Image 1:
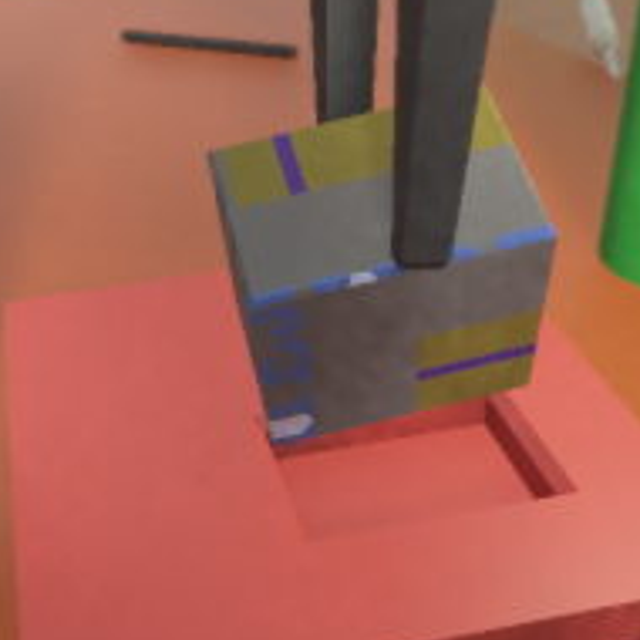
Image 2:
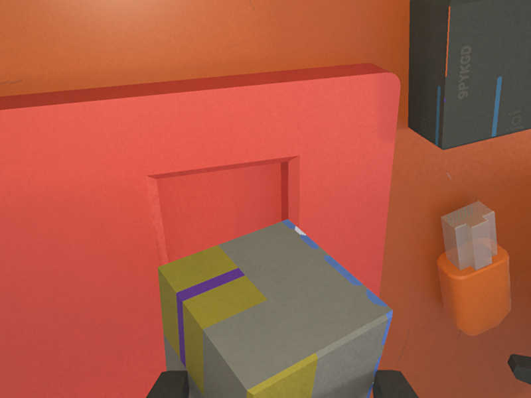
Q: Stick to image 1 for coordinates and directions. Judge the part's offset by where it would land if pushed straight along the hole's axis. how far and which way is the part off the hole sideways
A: 4.6 mm left

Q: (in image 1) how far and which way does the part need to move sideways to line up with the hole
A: 4.6 mm right

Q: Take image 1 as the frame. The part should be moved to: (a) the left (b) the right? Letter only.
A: b

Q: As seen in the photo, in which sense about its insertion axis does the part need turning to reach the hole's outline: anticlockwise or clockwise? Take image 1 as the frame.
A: anticlockwise

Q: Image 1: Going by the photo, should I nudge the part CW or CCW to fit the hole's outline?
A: Nudge it 2° CCW.

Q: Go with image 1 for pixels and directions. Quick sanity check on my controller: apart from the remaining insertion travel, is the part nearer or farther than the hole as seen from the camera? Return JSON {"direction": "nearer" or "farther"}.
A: {"direction": "farther"}

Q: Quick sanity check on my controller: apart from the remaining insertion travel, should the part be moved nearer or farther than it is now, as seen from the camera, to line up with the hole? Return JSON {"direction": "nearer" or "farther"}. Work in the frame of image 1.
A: {"direction": "nearer"}

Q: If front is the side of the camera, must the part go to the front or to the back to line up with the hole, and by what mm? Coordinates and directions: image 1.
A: To the front, 3.6 mm.

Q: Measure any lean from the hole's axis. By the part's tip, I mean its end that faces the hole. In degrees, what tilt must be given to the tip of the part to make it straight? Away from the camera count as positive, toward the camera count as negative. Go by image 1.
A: -21°

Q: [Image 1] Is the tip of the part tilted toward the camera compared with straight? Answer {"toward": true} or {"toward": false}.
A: {"toward": false}

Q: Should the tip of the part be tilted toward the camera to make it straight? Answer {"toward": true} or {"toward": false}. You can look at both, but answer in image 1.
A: {"toward": true}
